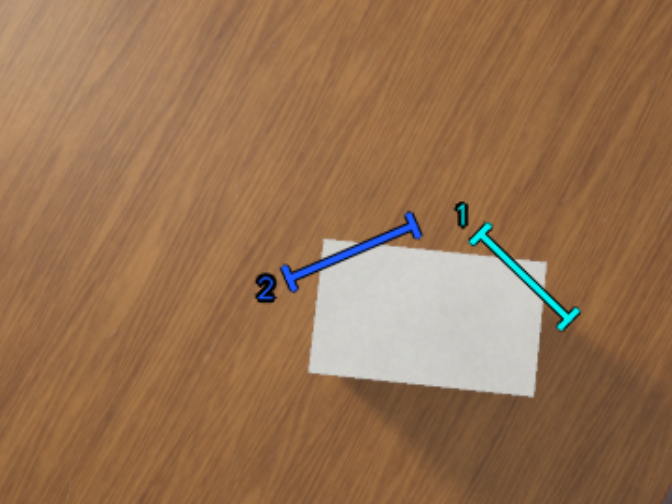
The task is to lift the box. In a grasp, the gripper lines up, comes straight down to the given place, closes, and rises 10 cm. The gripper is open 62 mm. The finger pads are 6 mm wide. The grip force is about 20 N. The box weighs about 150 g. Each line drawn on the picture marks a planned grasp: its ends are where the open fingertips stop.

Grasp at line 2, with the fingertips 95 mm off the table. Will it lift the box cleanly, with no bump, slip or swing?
No.
